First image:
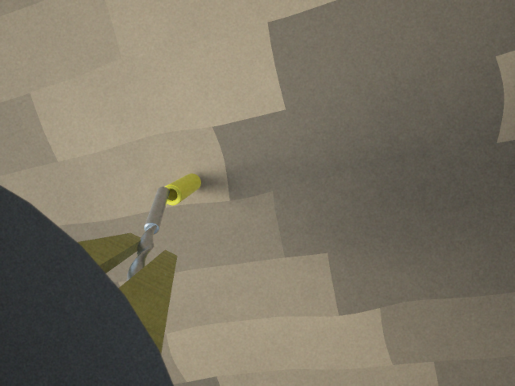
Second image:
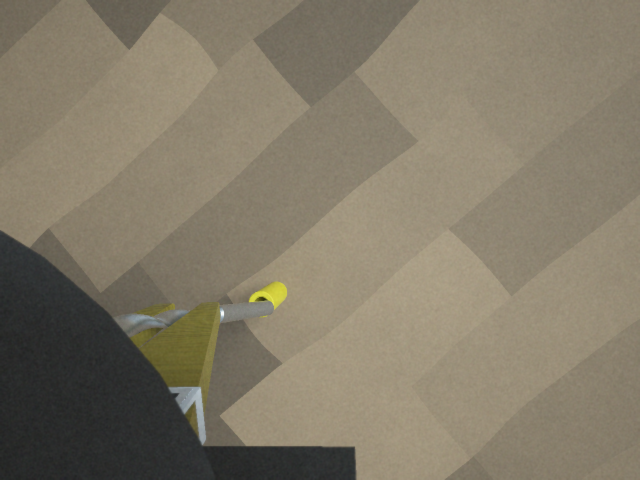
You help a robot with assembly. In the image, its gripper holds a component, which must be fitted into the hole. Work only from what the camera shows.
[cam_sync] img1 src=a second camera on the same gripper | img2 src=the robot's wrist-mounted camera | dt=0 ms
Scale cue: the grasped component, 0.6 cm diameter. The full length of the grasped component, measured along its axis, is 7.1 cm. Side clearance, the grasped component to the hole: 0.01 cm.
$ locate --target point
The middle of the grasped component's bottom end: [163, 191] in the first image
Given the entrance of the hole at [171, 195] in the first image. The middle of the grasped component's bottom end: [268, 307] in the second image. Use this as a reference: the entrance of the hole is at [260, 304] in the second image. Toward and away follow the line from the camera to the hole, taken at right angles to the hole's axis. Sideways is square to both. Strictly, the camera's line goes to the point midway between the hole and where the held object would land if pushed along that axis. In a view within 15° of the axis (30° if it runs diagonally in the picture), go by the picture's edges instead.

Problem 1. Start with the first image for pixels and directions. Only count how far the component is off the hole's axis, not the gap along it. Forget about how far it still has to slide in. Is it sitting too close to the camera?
No
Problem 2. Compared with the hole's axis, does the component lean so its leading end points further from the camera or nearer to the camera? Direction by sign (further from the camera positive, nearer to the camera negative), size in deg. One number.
5.0
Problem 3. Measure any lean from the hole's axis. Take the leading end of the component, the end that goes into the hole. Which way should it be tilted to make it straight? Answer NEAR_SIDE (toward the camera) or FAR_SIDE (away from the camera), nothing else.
NEAR_SIDE
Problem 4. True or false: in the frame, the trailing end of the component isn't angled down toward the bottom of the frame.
False
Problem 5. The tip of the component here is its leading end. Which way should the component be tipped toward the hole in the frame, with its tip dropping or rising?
dropping
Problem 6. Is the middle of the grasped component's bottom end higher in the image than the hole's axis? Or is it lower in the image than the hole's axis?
higher
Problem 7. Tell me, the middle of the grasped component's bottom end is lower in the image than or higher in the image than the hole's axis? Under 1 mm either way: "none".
higher
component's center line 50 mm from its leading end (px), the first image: [141, 259]
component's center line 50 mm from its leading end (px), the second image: [173, 320]
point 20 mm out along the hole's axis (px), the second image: [247, 315]
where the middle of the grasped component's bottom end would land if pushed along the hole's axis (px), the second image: [269, 306]
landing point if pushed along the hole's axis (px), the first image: [165, 190]
